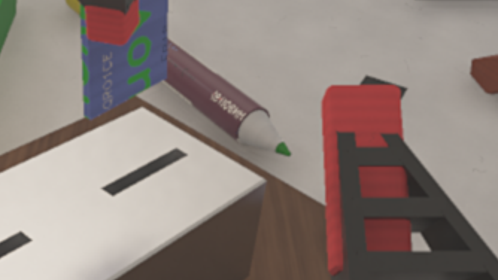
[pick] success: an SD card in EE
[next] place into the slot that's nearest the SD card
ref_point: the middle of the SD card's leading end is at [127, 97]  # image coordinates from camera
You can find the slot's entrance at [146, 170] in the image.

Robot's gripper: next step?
Tilt the SD card's rear end 4° right, pivoting on its leading end. Move the SD card 6 mm right and 8 mm farther from the camera. Then guide it straight in.
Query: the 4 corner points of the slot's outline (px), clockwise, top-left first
[100, 188], [176, 147], [188, 154], [112, 196]
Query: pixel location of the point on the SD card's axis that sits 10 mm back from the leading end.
[126, 57]
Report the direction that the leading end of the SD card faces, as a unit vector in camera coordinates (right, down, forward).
[-0.04, 0.88, 0.47]
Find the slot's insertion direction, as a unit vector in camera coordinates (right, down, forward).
[-0.12, 0.88, 0.47]
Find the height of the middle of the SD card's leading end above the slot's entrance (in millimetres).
25
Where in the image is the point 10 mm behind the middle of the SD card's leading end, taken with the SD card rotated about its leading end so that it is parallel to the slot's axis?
[130, 57]
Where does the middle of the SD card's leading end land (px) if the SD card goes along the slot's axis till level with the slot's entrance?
[119, 189]
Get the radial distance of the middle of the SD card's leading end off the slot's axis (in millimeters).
10
